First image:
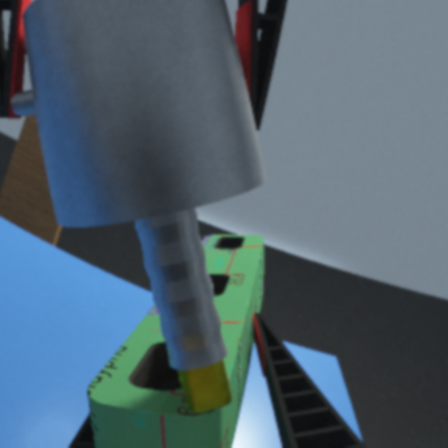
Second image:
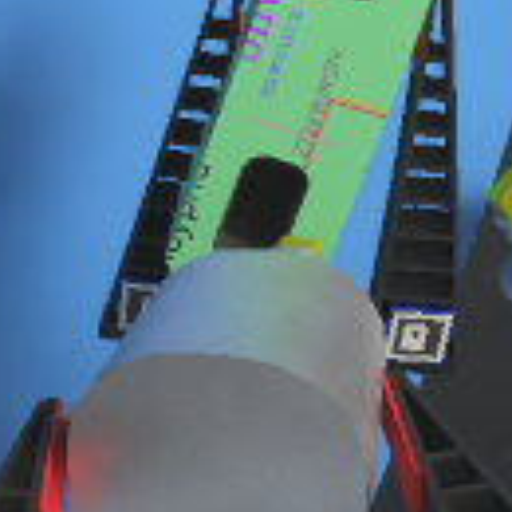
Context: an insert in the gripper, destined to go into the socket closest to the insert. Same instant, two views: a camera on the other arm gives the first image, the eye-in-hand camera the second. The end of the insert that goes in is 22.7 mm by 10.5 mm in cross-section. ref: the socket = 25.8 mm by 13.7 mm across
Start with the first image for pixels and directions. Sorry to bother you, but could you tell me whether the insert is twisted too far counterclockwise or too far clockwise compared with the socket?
Counterclockwise
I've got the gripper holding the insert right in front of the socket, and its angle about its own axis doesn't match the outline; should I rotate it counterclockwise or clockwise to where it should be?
Rotate it 19° clockwise.
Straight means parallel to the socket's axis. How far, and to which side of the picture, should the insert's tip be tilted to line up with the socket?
10° to the left
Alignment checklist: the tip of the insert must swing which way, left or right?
left
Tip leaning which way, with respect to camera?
Toward the camera.
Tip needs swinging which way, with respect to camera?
Away from the camera.
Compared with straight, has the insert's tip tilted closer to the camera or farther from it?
Closer to the camera.
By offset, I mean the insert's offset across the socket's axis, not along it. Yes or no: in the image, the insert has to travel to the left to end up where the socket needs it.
Yes
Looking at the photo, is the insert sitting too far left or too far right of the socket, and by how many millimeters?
Too far right, 10 mm
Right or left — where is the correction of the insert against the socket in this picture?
Left
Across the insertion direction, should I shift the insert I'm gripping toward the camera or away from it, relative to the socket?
I should shift it away from the camera.
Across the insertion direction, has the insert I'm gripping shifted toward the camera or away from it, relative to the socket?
It has shifted toward the camera.
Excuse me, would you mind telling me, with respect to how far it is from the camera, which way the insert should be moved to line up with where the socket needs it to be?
Farther from the camera
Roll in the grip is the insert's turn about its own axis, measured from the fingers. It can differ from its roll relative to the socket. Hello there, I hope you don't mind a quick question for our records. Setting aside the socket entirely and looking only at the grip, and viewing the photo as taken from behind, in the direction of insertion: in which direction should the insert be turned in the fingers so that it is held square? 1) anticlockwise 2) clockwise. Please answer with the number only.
1
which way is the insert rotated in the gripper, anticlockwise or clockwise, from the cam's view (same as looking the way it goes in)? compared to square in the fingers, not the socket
clockwise
